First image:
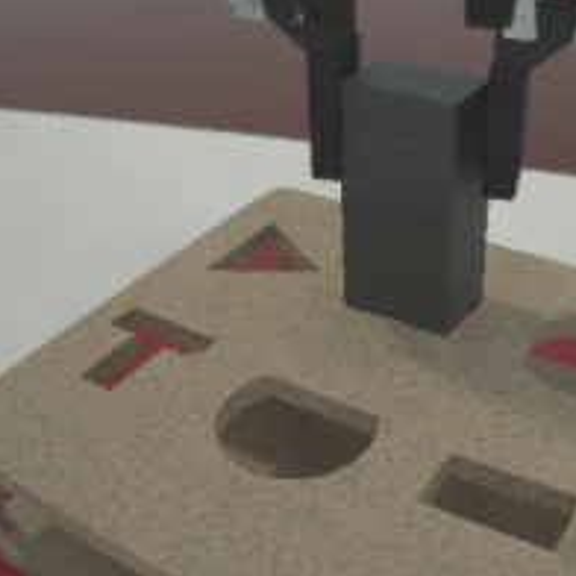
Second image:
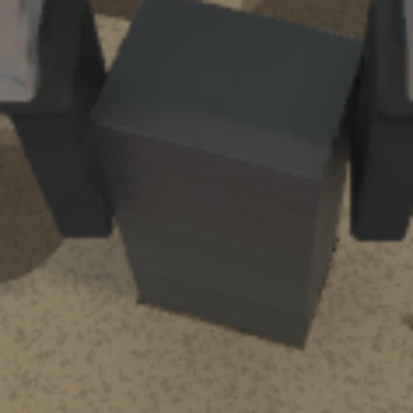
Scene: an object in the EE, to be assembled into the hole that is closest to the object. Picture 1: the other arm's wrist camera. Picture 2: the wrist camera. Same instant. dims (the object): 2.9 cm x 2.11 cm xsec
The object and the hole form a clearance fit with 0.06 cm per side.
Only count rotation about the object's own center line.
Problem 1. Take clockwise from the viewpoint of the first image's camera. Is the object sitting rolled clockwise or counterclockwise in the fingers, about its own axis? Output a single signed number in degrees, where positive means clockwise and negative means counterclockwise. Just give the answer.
+16

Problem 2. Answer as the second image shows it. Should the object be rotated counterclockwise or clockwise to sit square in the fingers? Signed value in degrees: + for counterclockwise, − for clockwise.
+16

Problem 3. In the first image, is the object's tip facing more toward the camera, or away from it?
Away
